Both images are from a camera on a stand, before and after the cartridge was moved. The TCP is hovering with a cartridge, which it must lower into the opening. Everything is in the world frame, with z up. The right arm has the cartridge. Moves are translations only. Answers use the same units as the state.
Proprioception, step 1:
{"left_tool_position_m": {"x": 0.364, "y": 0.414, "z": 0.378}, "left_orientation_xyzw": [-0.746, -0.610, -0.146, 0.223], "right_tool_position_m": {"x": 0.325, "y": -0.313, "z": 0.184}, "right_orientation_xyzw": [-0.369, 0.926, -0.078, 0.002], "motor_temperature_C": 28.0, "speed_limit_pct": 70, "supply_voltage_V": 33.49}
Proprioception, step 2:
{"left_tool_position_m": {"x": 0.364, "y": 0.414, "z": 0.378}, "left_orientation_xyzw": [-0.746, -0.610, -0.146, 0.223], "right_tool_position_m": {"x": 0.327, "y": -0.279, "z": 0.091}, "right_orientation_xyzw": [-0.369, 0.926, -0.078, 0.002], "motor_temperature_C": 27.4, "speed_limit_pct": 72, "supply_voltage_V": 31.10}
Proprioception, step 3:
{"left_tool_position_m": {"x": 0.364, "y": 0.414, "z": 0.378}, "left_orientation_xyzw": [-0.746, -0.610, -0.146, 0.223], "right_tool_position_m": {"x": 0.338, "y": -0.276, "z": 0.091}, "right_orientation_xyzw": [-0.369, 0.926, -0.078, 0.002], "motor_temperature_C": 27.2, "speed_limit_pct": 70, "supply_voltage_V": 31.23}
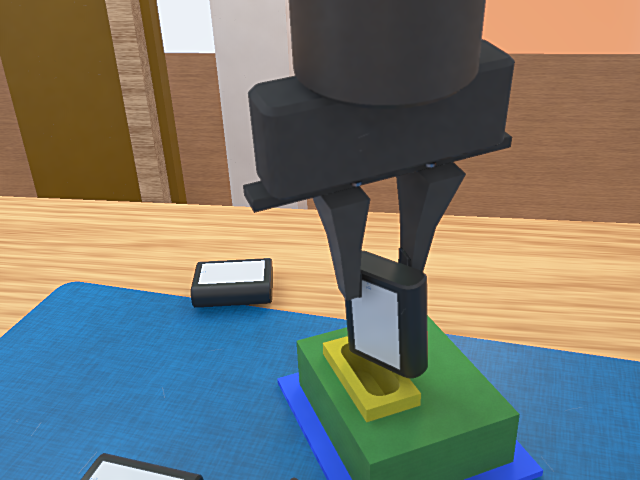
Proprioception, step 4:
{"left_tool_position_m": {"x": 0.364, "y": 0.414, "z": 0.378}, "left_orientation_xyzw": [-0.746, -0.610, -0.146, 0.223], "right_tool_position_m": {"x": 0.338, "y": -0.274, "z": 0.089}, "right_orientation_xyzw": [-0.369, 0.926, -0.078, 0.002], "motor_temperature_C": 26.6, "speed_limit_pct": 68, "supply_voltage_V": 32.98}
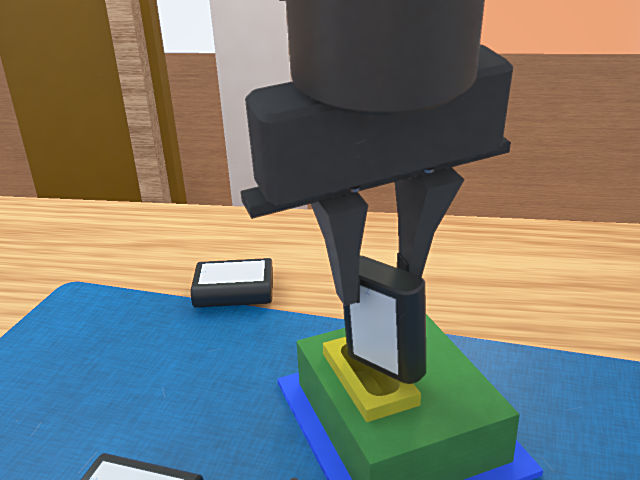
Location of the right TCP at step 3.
{"x": 0.338, "y": -0.276, "z": 0.091}
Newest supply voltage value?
32.98 V
